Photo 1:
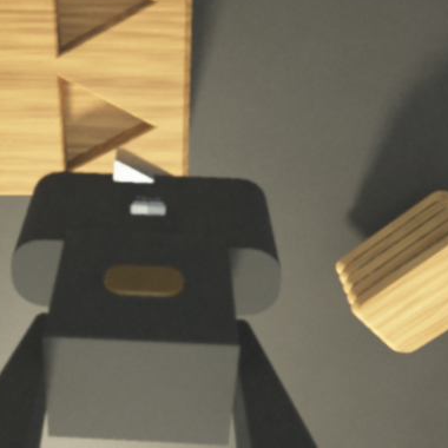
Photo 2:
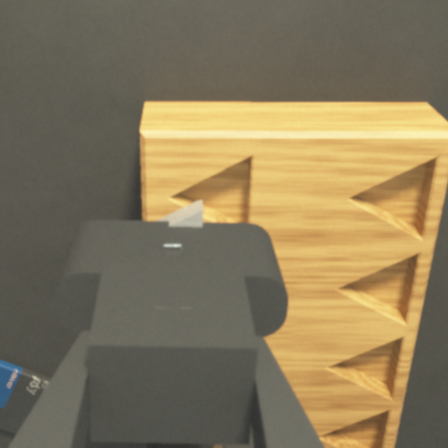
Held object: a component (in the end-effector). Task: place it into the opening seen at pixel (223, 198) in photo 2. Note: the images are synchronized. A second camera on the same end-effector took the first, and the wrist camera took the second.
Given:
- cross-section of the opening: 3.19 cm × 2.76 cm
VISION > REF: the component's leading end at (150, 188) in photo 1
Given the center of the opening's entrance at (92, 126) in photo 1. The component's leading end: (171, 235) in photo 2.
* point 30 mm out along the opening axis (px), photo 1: (82, 178)
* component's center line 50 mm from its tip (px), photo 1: (142, 332)
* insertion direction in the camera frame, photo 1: [0.02, -0.40, 0.92]
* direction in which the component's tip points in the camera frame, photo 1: [0.04, -0.44, 0.90]
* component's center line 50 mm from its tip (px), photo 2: (171, 348)
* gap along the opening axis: 29 mm
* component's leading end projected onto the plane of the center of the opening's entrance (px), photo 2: (173, 189)
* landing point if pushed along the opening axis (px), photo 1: (151, 136)

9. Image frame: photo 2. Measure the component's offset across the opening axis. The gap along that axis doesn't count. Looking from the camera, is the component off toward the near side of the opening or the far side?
Near side

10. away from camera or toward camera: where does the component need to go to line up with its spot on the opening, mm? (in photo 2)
away from camera, 4 mm

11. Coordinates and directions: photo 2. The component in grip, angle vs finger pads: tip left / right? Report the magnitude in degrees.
left, 1.1 degrees

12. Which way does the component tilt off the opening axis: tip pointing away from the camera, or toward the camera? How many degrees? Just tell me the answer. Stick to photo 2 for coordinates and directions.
away, 2.6 degrees

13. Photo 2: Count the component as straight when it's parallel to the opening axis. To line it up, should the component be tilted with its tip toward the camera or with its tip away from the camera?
Tilt it 2.6° with its tip toward the camera.

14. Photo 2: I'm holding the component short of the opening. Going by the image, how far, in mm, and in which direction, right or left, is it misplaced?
17 mm, left

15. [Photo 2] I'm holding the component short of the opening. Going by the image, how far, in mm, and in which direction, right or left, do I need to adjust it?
17 mm, right

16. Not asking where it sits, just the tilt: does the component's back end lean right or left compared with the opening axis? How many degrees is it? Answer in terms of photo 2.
right, 1.3 degrees

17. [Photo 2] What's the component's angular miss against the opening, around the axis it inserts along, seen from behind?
1.6 degrees clockwise
